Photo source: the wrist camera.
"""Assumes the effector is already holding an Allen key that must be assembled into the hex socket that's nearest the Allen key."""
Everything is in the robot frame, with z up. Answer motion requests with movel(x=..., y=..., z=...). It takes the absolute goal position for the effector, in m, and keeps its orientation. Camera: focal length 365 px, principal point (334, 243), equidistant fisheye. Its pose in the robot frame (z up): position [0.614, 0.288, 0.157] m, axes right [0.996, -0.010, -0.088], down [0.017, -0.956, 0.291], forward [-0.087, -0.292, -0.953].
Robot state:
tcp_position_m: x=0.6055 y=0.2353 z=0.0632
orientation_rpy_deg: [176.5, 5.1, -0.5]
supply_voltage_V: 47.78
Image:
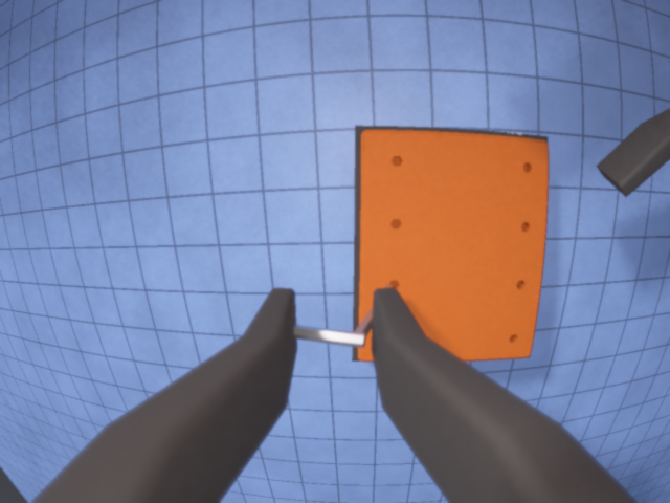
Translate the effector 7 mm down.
movel(x=0.6055, y=0.2353, z=0.0562)

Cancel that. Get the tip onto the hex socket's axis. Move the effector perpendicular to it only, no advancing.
movel(x=0.6080, y=0.2350, z=0.0632)

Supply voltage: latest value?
47.78 V
